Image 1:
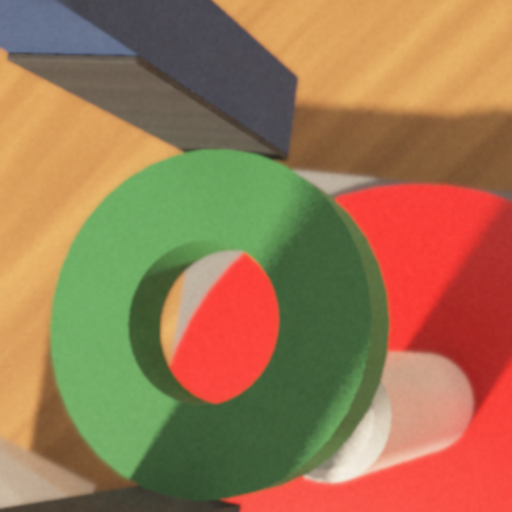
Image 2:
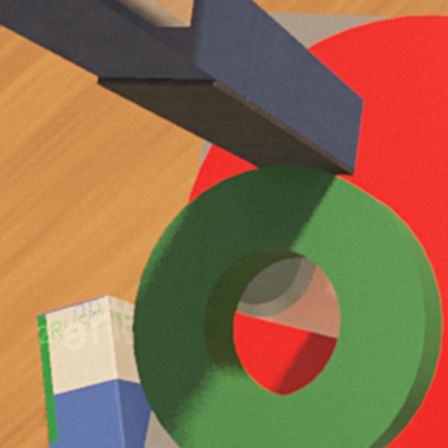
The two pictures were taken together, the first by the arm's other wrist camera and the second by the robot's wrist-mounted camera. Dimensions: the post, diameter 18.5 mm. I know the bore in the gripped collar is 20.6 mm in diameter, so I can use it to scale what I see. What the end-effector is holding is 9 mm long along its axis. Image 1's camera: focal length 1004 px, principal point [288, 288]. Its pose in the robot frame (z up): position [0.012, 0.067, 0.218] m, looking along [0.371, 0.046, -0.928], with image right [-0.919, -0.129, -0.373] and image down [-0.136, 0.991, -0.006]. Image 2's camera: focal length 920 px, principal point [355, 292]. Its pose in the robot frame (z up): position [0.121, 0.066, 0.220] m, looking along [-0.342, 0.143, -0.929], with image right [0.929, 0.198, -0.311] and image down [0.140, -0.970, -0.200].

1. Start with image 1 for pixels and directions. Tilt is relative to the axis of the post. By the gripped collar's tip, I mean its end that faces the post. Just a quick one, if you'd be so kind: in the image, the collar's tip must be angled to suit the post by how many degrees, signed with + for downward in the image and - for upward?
-2°

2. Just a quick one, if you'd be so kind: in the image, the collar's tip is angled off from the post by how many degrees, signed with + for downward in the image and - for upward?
+2°

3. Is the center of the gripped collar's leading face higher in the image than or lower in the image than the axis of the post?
Higher

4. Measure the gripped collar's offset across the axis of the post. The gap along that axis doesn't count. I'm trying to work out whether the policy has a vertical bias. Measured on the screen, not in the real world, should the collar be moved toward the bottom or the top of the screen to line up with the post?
Bottom

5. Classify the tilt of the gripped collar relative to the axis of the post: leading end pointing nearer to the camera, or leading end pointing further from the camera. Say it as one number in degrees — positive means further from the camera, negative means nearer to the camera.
1

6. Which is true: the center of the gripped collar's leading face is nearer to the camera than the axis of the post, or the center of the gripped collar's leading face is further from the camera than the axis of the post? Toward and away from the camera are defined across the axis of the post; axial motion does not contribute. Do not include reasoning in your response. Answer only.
Further

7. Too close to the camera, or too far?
Too far.

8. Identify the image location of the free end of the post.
[321, 415]

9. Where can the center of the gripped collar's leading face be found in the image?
[230, 326]

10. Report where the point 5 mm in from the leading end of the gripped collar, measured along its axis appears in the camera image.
[214, 324]

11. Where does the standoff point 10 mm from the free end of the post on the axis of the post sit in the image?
[295, 418]

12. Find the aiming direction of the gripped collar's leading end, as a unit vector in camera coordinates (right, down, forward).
[0.34, 0.10, 0.93]

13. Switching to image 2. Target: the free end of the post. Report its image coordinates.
[257, 258]

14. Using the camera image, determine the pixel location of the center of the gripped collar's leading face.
[297, 326]

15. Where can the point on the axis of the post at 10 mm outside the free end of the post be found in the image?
[229, 247]

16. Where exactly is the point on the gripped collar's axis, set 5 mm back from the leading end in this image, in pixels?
[282, 324]

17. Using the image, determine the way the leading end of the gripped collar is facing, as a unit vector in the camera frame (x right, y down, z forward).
[0.34, 0.10, 0.93]

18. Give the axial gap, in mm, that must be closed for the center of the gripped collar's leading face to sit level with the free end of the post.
7.6 mm

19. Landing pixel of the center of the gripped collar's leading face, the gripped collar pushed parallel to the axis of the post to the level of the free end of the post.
[315, 331]

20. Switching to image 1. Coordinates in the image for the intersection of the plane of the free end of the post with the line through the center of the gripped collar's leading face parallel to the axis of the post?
[252, 329]

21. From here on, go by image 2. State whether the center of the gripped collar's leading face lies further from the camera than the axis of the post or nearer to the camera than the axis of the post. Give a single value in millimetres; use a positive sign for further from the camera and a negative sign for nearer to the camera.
-13.4
